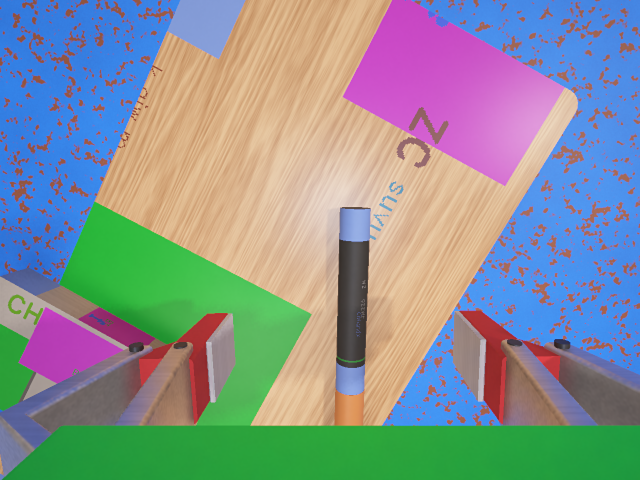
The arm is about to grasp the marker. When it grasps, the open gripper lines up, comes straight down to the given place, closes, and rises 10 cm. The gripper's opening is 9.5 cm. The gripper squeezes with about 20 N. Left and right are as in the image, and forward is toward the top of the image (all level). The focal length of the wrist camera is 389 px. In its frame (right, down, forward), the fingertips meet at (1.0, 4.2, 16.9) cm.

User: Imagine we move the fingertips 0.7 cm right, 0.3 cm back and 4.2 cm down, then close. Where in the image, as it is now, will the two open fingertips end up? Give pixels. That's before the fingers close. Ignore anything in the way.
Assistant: (266, 311) and (442, 309)

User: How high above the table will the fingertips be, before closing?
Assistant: 0.7 cm

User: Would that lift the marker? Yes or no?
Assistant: Yes

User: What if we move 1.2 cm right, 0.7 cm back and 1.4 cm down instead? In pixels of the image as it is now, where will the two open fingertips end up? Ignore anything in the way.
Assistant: (268, 341) and (470, 339)

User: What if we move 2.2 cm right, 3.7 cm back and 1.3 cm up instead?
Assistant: (281, 435) and (512, 435)

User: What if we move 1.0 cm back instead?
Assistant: (235, 360) and (451, 359)
